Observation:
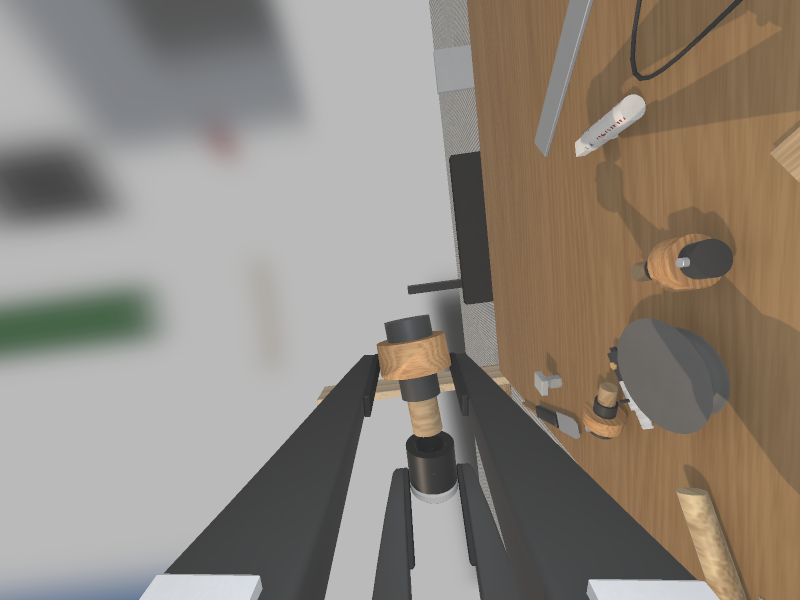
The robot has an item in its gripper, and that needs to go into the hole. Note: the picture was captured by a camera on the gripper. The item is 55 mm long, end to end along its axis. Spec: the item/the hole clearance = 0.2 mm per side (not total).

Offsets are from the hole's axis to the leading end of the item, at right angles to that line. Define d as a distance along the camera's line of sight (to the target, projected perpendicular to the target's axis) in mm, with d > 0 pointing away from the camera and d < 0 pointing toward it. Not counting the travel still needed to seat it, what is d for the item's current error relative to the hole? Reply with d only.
-5

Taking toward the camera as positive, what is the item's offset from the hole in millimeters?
5 mm

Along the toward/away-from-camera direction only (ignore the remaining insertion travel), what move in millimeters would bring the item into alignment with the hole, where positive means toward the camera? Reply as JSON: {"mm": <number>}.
{"mm": -5}

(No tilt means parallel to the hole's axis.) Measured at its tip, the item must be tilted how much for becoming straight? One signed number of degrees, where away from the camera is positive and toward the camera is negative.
+7°

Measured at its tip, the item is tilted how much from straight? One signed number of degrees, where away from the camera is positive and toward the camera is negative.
-7°

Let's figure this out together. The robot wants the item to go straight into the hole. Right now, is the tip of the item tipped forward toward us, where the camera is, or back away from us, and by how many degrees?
Forward toward us, 7 degrees.

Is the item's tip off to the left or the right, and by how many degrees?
The right, 5°

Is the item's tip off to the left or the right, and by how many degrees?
The right, 5°
